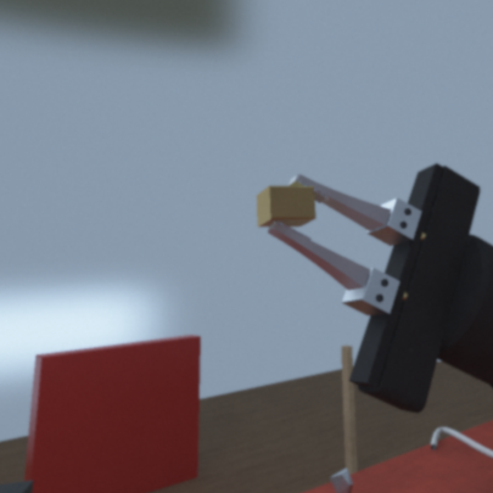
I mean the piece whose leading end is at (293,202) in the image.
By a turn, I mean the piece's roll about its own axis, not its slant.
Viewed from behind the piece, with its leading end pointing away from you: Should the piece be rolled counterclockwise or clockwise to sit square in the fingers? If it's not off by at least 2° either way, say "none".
Counterclockwise
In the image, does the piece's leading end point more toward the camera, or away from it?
Toward
